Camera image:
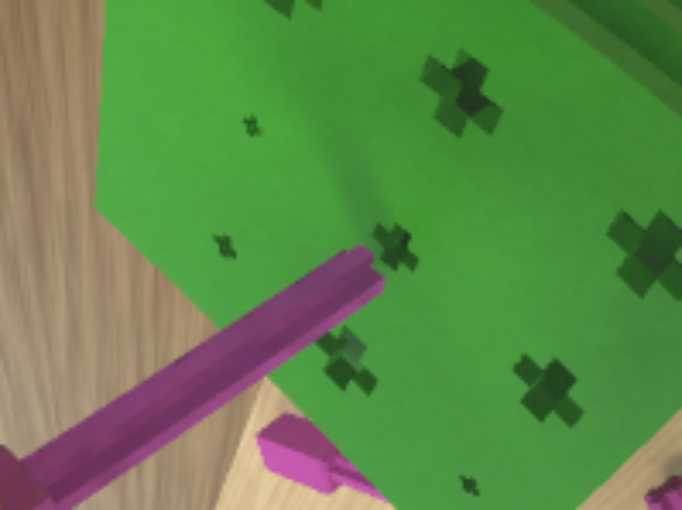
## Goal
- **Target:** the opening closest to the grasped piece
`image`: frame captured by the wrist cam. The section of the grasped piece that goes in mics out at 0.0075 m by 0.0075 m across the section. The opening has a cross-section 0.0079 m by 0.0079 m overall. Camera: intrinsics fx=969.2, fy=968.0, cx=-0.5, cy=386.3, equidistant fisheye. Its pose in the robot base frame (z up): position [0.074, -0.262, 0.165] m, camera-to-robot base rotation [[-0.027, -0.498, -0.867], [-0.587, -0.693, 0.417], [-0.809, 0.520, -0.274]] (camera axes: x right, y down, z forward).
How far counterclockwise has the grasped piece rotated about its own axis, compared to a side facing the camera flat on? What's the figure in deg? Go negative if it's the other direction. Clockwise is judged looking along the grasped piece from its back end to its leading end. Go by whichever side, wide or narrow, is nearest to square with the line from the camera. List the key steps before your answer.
Across its leading end, its midline runs from (343, 256) to (384, 284)
Square to the camera, that would run from (347, 246) to (379, 293)
So it's rolled about 34° counterclockwise
Final answer: 34
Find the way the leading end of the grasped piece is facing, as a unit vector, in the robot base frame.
[-0.02, -0.02, -1.00]
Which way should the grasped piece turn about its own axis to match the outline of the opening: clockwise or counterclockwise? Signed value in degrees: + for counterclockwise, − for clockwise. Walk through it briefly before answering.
Across its leading end, its midline runs from (343, 256) to (384, 284)
Matched to the opening, that would run from (344, 251) to (383, 288)
So it's rolled about 13° counterclockwise
Final answer: -13
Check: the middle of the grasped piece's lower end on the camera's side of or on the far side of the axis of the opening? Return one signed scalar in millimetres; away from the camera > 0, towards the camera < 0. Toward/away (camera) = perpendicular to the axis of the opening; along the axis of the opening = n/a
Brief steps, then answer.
Leading end at (363, 270), opening at (395, 247)
Gap along the axis ≈ 4.4 mm
Pushed straight in, it lands at (383, 255)
Its miss has a component of 13.7 px away from the camera
Scale that way ≈ 4.6 px/mm
Offset = 13.7 / 4.6 = 3.0 mm
Final answer: 3.0
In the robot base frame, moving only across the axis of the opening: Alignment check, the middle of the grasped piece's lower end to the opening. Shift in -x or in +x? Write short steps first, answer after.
Move down in the image ≈ 0.1 mm, along [-0.32, -0.95, 0.00]
Move away from the camera ≈ -3.0 mm, along [-0.95, 0.32, 0.00]
x: 0.1 × -0.32 + -3.0 × -0.95 = 2.8 mm
Final answer: +x
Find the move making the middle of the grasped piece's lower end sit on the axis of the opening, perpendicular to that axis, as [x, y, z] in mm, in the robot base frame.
[2.8, -1.1, 0.0]
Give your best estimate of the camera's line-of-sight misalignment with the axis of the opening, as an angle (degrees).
50
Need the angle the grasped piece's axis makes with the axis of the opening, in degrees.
2
